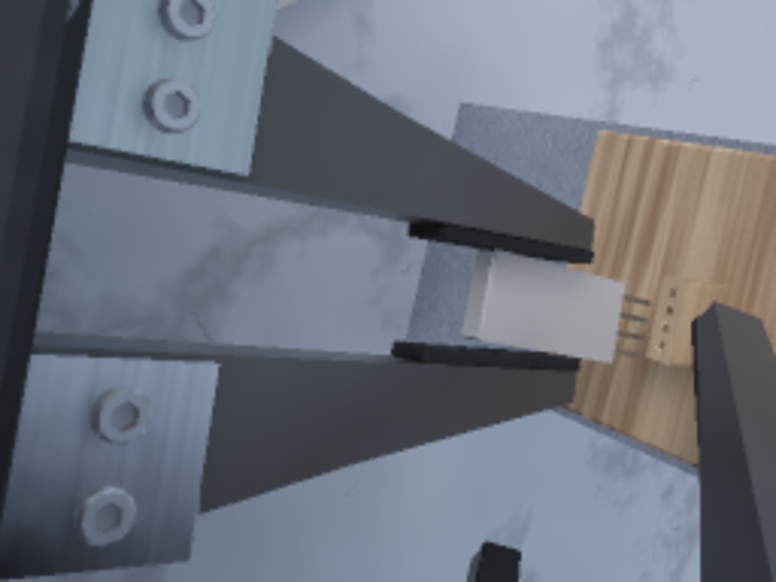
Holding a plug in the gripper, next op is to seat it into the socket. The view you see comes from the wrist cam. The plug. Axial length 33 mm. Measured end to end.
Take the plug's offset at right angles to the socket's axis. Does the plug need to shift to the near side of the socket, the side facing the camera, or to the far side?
near
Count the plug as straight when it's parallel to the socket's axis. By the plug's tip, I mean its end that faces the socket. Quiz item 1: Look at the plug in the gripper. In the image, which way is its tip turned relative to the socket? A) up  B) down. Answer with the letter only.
B
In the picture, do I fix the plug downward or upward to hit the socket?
Fix it upward in the picture.
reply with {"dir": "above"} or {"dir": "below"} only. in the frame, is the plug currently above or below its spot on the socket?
{"dir": "below"}
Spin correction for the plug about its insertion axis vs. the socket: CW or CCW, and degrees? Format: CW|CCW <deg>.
CW 8.5
